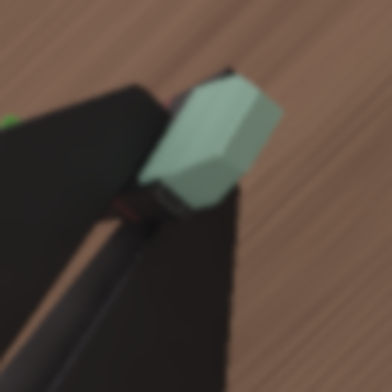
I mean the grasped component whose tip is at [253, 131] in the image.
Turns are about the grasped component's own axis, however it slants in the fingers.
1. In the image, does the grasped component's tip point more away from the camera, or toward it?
toward

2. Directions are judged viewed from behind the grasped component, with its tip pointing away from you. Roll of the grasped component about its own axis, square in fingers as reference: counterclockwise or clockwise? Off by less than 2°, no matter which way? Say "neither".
clockwise

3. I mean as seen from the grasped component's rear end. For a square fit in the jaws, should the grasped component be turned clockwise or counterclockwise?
counterclockwise

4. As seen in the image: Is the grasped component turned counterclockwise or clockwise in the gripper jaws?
counterclockwise
